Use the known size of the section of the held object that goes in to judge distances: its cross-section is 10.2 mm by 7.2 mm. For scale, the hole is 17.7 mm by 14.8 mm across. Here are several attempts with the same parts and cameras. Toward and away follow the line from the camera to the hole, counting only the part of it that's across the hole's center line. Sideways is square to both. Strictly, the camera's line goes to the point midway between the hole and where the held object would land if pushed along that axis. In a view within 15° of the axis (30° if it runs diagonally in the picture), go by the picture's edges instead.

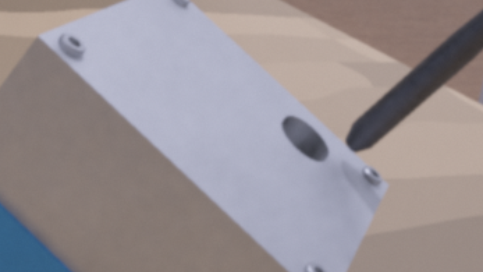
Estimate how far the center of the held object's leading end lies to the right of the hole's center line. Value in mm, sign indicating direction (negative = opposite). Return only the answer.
9.6

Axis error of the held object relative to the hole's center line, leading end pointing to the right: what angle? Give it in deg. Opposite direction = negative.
-4
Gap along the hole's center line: 4.8 mm

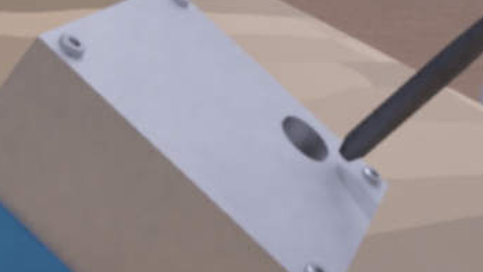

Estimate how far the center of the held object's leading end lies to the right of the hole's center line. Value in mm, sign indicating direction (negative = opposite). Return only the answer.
10.1

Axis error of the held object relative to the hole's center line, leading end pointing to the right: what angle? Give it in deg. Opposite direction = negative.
-4
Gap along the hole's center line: 3.4 mm

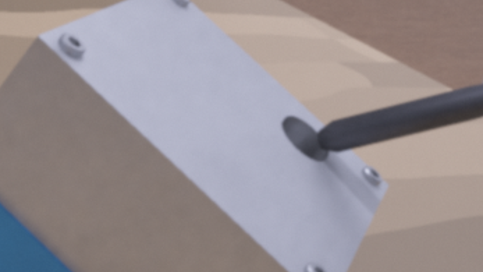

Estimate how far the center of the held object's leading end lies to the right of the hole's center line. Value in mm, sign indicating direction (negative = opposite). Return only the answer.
3.1

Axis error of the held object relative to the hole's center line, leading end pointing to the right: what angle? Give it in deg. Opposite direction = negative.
-32
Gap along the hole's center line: 1.3 mm

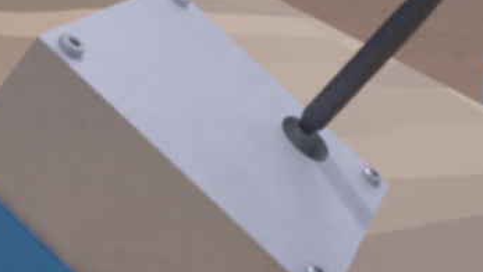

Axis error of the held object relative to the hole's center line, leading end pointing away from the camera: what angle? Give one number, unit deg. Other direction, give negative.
0

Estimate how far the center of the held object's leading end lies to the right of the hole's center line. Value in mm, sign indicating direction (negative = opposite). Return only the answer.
-1.8

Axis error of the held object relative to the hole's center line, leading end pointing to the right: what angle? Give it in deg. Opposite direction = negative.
0
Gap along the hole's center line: 1.1 mm

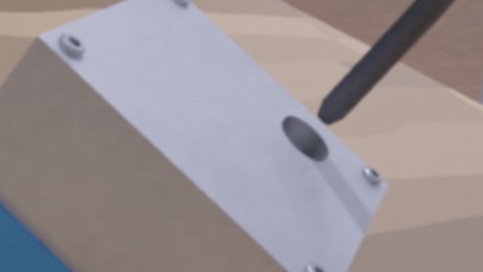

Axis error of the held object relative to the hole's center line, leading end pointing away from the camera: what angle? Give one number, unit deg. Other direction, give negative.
0

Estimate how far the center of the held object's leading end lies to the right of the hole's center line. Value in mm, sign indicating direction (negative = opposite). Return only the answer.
0.0

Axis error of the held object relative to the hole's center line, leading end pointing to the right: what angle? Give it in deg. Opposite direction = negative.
0
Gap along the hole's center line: 7.5 mm

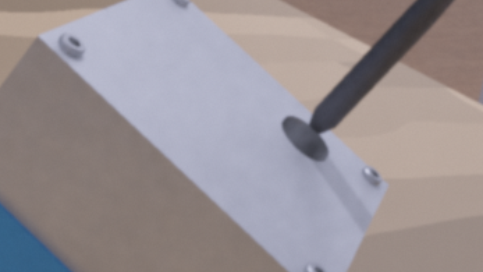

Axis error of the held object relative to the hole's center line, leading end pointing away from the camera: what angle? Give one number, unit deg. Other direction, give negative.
0

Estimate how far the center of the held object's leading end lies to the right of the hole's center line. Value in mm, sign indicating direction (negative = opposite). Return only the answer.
0.0

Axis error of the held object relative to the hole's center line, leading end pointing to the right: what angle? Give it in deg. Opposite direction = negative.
0
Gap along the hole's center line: 4.3 mm
